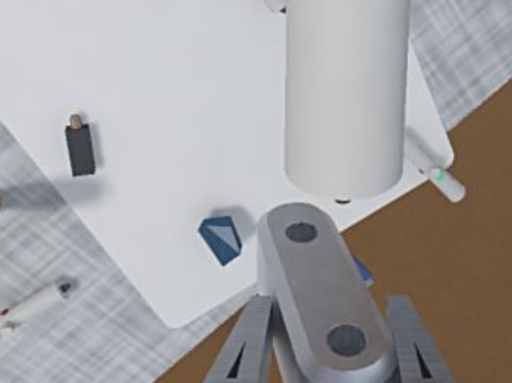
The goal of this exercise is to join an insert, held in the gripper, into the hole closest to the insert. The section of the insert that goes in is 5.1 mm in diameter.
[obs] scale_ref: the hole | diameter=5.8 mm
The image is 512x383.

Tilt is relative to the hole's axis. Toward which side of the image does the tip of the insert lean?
Right

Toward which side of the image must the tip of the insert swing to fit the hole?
Left

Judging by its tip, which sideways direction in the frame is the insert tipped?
Right

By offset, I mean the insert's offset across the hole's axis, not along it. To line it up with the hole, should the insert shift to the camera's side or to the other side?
the other side

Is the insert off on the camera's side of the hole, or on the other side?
the camera's side

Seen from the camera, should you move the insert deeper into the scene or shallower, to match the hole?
Deeper

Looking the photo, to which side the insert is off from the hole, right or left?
Left

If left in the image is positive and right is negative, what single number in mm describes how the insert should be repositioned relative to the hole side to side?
-2.1 mm
